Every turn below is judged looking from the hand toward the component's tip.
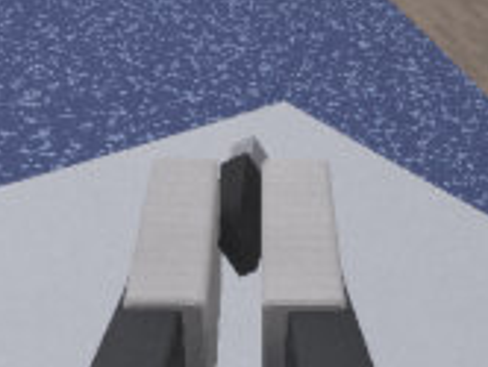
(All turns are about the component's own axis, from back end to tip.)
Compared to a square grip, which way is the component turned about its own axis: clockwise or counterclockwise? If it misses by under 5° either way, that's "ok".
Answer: Counterclockwise
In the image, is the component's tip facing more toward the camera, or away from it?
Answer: Away
